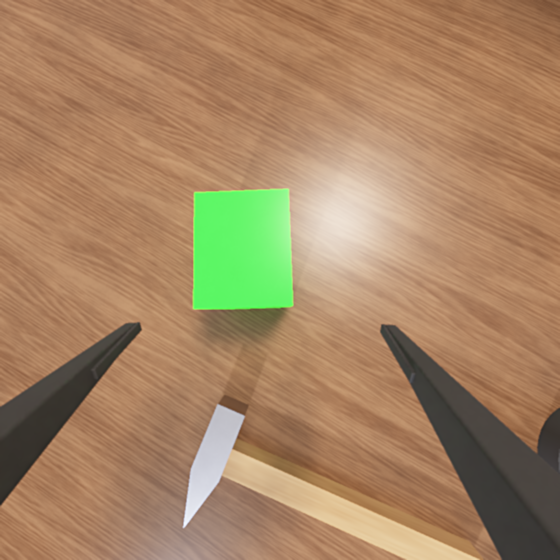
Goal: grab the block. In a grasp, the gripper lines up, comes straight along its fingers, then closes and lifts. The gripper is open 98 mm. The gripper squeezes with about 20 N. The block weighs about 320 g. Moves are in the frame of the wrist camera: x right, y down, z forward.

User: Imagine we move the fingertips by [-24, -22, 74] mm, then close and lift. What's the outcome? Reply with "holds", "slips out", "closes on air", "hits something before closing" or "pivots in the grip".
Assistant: holds
